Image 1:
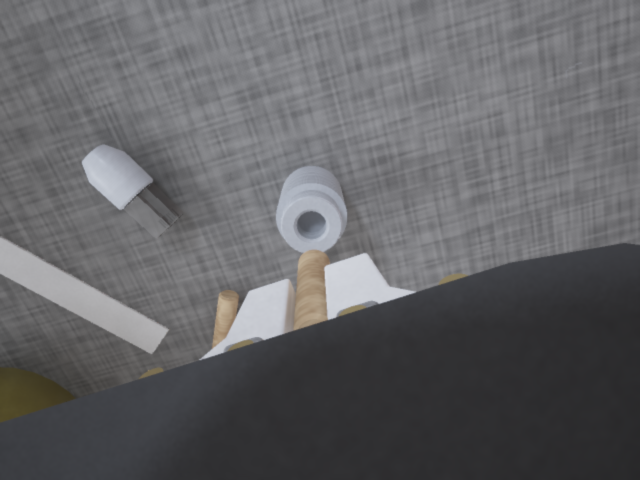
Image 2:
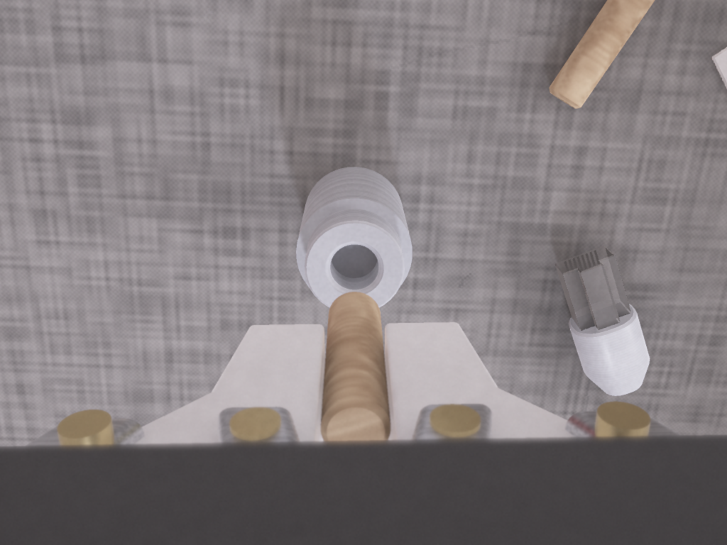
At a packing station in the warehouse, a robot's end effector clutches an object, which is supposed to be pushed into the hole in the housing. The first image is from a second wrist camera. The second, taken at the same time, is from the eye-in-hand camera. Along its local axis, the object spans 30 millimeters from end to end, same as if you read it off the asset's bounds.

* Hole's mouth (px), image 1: (311, 226)
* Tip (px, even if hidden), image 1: (314, 262)
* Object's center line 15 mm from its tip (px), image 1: (314, 292)
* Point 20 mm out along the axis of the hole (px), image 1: (311, 253)
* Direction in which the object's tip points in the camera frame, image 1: [-0.02, -0.37, 0.93]
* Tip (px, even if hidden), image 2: (354, 313)
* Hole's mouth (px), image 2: (354, 269)
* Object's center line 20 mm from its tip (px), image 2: (355, 382)
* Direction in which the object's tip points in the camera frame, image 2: [-0.02, -0.37, 0.93]
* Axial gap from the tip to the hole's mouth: 22 mm
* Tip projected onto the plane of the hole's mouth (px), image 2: (353, 260)
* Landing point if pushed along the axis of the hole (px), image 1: (313, 231)
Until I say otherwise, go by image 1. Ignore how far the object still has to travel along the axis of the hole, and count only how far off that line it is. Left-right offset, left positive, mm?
-1 mm
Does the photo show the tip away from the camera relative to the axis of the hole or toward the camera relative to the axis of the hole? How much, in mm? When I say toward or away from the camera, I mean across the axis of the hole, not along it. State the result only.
Away, 1 mm
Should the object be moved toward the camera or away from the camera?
toward the camera
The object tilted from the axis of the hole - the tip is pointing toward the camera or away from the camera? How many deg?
0 degrees
